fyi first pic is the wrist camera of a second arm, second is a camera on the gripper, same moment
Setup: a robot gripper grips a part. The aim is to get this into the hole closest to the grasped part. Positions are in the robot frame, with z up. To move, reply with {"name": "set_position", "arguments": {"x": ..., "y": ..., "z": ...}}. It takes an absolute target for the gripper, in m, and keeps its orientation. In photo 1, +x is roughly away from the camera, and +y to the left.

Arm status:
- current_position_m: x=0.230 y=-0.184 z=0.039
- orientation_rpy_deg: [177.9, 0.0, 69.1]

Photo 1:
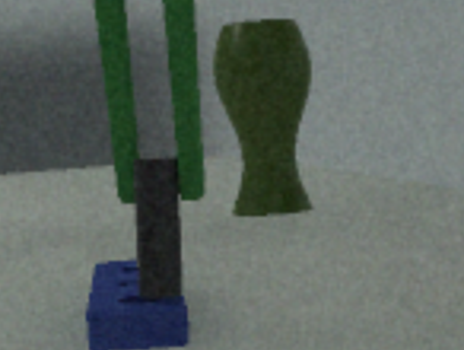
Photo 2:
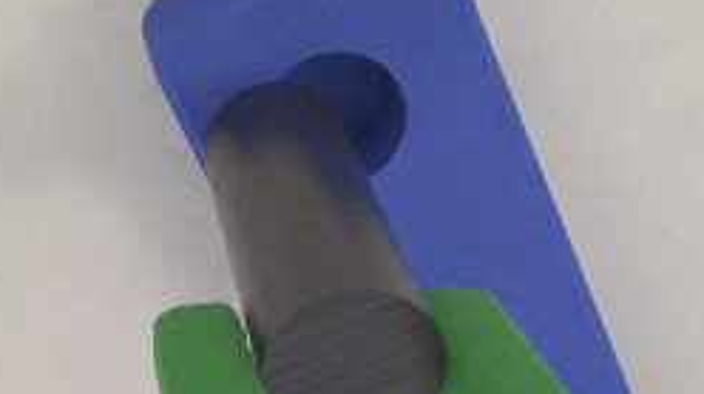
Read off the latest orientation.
[177.9, 0.0, 69.1]
